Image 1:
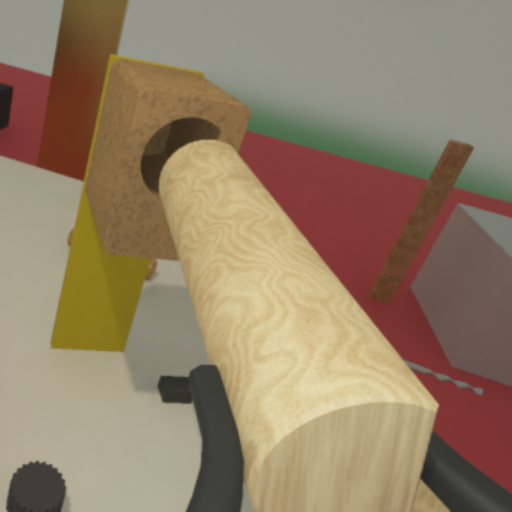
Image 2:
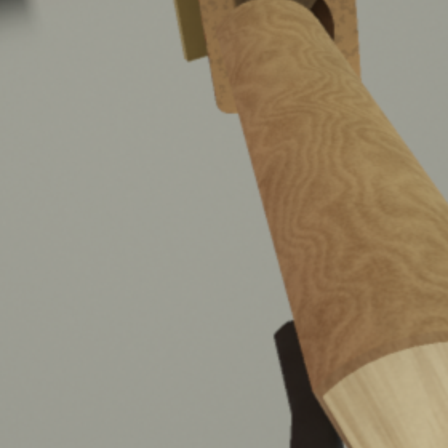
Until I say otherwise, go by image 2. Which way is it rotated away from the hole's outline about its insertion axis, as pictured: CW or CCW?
CCW
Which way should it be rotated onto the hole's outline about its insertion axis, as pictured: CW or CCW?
CW
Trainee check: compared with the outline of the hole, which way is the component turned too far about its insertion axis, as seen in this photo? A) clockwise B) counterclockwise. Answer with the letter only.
B
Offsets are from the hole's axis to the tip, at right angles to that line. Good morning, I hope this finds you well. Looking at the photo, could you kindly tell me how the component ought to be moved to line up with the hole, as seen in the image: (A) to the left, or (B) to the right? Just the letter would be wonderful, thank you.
B
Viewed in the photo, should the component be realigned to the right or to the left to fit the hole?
Right
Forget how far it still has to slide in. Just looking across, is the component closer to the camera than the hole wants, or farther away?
closer
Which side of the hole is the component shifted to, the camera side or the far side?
The camera side, 1.2 mm.
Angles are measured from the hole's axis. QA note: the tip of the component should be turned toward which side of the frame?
Right
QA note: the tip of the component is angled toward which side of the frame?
Left
